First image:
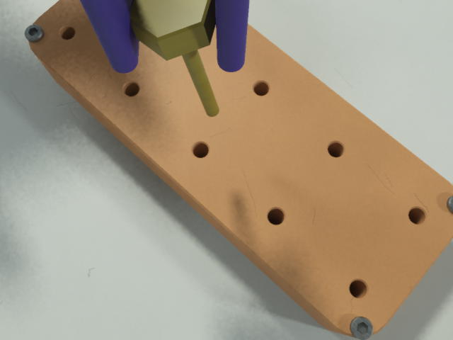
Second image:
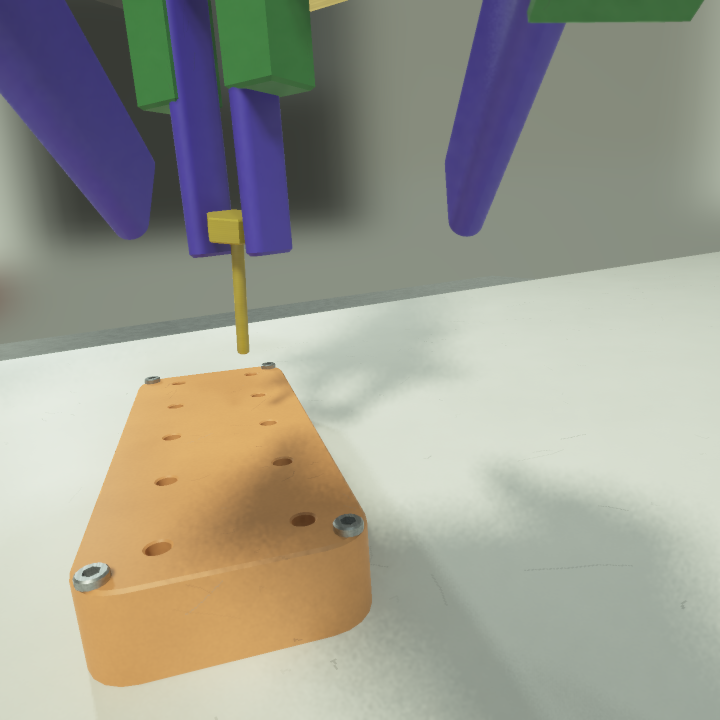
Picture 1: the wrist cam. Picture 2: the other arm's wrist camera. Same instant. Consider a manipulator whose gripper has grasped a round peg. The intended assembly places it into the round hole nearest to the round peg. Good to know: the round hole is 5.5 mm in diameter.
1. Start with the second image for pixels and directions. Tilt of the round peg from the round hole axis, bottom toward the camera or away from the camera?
Away

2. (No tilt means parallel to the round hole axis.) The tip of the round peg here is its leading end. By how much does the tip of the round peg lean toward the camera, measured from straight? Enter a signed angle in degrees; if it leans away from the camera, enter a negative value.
-11°

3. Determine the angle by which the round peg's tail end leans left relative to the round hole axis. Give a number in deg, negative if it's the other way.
-3

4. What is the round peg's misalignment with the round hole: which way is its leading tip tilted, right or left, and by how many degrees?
Left, 3 degrees
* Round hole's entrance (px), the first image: (200, 149)
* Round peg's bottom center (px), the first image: (212, 111)
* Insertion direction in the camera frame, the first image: [0.00, 0.28, 0.96]
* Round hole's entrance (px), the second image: (268, 422)
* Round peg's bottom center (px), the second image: (243, 352)
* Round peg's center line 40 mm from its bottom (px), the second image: (236, 231)
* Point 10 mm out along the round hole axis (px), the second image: (265, 394)
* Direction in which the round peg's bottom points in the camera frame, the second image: [-0.03, 0.91, 0.41]
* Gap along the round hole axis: 25.0 mm
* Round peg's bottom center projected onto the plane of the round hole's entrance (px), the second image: (251, 423)
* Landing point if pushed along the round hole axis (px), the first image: (214, 141)

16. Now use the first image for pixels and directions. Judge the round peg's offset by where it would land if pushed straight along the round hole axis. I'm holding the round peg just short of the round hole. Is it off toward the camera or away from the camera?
It's off away from the camera.

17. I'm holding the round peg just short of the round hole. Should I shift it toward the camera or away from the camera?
I should shift it toward the camera.

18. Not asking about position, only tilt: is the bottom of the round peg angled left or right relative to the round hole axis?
Right

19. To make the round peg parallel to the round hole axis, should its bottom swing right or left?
Left
